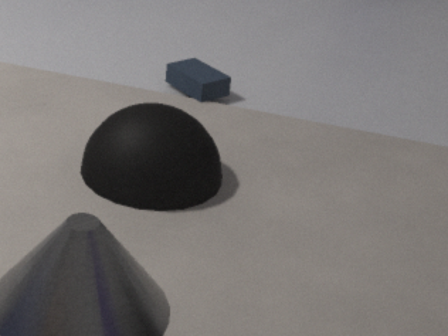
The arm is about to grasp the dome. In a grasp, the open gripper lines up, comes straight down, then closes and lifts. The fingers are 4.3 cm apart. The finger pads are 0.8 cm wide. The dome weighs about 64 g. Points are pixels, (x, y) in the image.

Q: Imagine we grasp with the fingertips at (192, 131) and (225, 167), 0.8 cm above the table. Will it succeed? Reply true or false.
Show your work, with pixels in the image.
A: Way in: a finger hits the dome at (219, 160).
Answer: false
